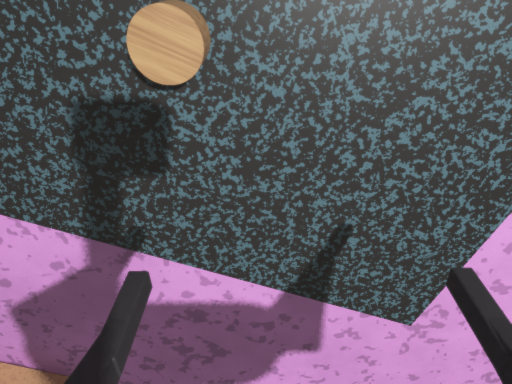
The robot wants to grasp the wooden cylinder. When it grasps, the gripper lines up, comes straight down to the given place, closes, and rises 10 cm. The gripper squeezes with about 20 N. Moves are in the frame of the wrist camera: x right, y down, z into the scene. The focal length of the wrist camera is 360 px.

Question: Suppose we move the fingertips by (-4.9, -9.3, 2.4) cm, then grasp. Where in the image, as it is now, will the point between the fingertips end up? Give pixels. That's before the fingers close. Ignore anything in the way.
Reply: (170, 36)

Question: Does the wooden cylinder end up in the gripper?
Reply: Yes.

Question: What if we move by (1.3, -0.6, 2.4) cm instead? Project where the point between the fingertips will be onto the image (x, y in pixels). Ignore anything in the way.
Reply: (322, 250)

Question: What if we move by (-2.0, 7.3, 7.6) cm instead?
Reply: (245, 375)

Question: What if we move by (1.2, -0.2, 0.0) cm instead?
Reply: (333, 270)

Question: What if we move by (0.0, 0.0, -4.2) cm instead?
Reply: (318, 321)

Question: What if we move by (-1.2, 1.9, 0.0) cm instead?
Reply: (261, 333)

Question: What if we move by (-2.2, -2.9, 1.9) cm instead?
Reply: (235, 191)

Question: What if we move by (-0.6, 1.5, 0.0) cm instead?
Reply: (281, 320)
